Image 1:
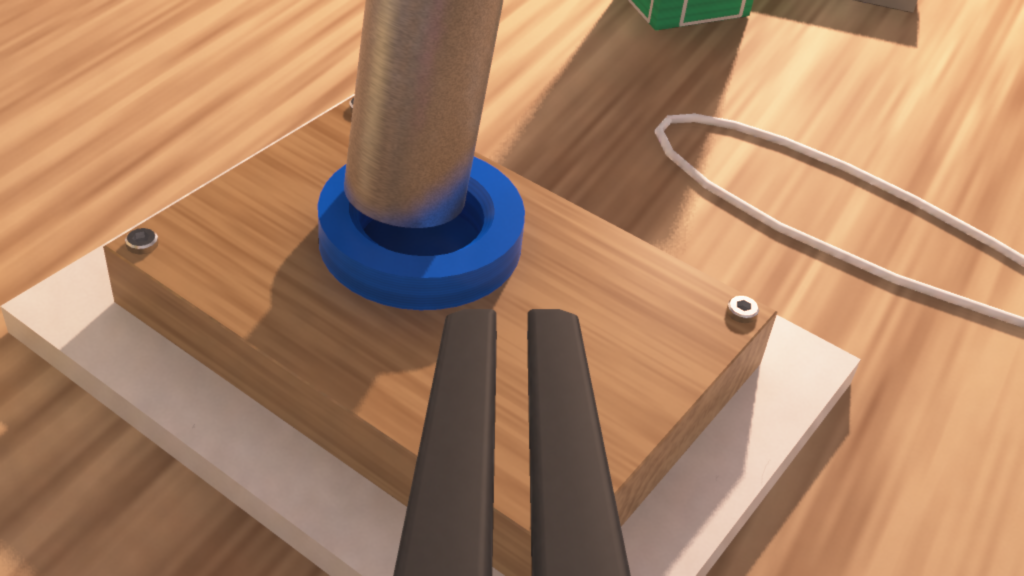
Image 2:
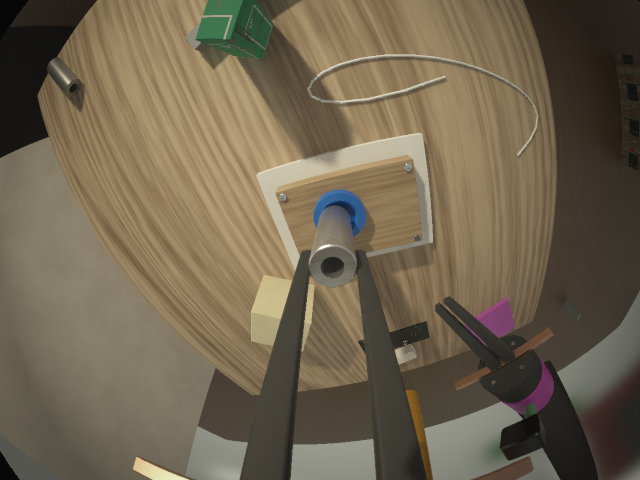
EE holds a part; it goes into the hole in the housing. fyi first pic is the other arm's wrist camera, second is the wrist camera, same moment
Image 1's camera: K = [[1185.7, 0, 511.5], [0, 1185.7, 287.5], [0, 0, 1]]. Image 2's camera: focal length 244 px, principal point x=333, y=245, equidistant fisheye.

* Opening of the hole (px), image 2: x=339, y=217
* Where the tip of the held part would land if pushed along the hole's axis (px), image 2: x=334, y=219
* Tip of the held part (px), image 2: x=334, y=220
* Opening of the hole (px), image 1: x=422, y=207
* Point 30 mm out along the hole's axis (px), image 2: x=340, y=236
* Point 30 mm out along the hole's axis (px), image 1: x=427, y=84

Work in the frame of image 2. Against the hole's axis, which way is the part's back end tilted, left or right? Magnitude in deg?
Left, 0.8°
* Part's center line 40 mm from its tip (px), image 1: x=432, y=14
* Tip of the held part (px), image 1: x=404, y=192

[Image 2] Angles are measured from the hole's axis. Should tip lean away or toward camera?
toward

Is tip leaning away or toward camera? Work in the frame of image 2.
away

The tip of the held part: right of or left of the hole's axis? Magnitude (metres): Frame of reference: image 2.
Left, 0.004 m

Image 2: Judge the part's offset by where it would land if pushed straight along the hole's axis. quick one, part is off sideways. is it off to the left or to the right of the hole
to the left
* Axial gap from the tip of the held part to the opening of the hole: 0.002 m
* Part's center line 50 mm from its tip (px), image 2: x=333, y=245
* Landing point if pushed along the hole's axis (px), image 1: x=404, y=199
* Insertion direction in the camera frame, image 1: [-0.08, 0.73, 0.68]

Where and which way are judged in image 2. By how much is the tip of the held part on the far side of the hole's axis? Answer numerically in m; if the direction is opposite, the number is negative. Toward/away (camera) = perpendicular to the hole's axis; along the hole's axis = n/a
0.001

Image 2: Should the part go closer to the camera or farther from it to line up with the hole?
Closer

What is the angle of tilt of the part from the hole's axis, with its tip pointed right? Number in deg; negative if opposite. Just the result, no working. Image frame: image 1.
-5.9

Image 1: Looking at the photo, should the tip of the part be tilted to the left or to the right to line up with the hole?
To the right.
